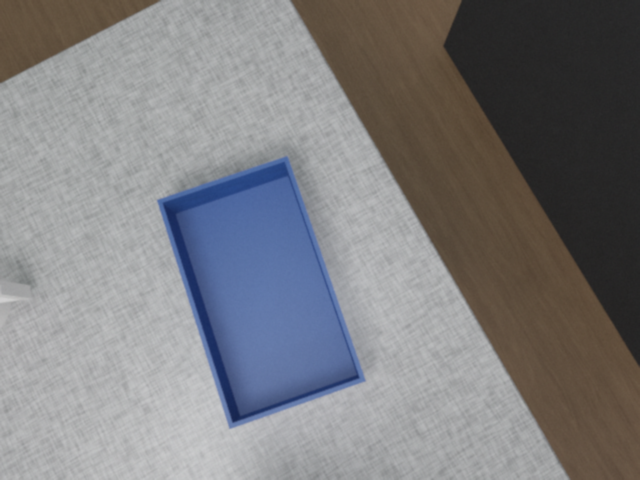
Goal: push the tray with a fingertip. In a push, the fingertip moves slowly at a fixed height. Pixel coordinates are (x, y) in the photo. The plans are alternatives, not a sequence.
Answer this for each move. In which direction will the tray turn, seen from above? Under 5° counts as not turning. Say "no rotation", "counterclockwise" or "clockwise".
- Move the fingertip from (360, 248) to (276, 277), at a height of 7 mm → counterclockwise
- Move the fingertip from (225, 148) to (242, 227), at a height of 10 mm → no rotation
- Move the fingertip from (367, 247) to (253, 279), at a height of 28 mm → counterclockwise
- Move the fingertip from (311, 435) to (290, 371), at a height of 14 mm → no rotation
